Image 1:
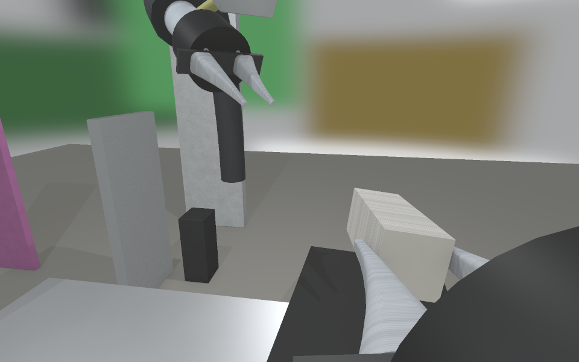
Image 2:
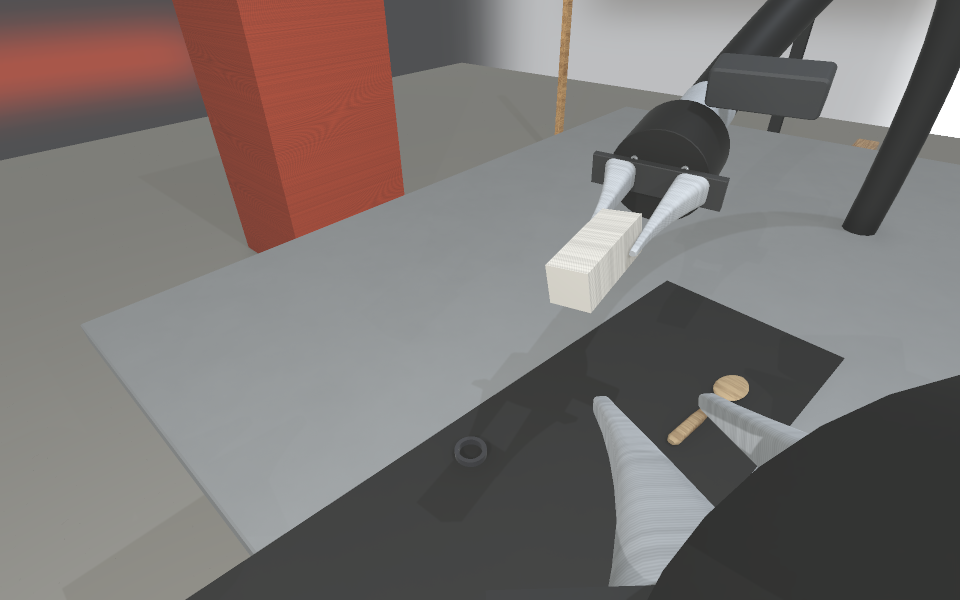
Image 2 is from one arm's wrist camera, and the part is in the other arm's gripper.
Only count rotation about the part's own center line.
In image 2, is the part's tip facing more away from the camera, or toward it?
Toward
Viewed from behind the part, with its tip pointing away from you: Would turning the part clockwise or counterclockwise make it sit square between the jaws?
Counterclockwise
